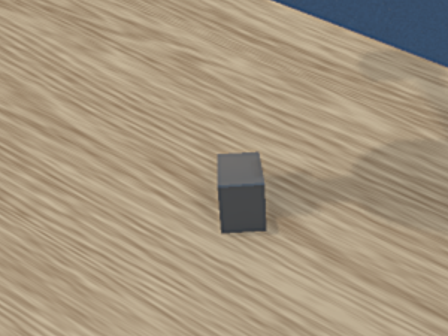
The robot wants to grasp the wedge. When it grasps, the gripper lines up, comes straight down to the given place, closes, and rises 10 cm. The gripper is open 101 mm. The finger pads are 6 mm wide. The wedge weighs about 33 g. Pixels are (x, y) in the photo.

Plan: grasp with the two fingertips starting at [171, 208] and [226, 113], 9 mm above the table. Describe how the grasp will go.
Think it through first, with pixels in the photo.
Way in: clear.
Between the pads: nothing. They close 7 mm to the side of it.
Answer: The fingers miss it, and close on air.
